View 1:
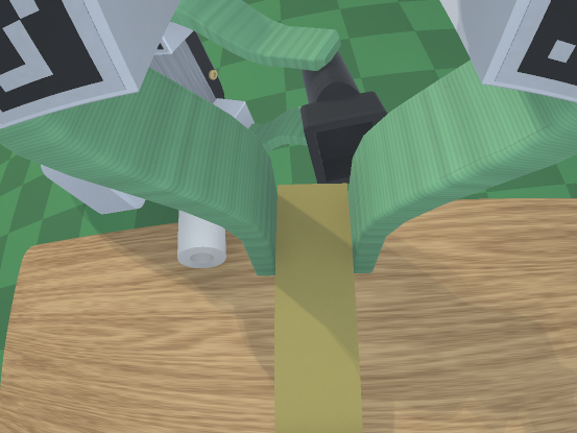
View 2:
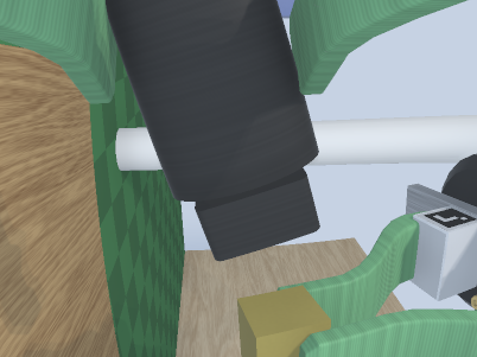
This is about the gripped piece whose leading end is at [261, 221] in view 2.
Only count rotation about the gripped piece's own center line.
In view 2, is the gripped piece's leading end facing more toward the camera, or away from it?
away
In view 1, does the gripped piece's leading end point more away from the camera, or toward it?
toward
